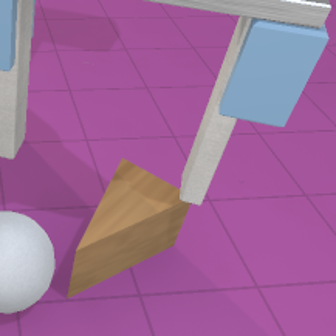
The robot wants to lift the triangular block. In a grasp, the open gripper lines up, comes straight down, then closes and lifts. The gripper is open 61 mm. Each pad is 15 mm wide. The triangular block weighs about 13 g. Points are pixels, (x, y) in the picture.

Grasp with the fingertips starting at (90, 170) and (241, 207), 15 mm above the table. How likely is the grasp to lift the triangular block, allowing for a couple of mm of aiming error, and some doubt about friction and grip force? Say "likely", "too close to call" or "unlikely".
too close to call
